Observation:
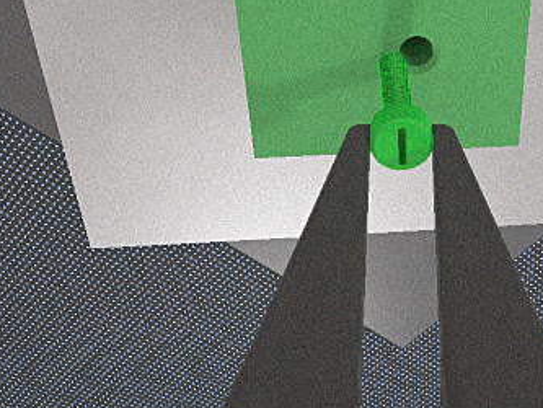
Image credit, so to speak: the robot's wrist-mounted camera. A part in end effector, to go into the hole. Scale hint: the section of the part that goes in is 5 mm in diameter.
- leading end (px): (391, 62)
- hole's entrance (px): (416, 54)
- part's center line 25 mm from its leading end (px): (401, 140)
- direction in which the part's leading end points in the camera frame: [-0.07, -0.48, 0.88]
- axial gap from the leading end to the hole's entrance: 0.2 mm
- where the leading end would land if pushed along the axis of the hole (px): (391, 62)

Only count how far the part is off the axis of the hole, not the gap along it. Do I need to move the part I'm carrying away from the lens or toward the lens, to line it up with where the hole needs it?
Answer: I need to move it toward the lens.

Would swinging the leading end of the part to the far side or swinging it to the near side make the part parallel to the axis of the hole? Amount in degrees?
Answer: 0 deg

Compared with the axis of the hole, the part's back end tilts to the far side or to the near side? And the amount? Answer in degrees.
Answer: 0 deg

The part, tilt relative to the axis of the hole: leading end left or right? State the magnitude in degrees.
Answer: 0 deg

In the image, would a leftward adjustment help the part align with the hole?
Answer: No

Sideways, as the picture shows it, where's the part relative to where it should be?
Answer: Too far left
